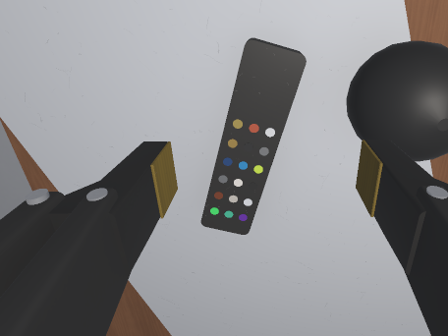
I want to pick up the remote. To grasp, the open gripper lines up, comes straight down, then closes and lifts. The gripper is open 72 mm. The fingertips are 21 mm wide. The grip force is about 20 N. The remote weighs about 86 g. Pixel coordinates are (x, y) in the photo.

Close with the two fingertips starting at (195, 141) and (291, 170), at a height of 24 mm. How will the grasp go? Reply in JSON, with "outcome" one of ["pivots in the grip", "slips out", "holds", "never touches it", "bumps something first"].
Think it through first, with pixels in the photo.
Way in: clear.
Between the pads: nothing. They close 7 mm short of it.
Answer: {"outcome": "never touches it"}
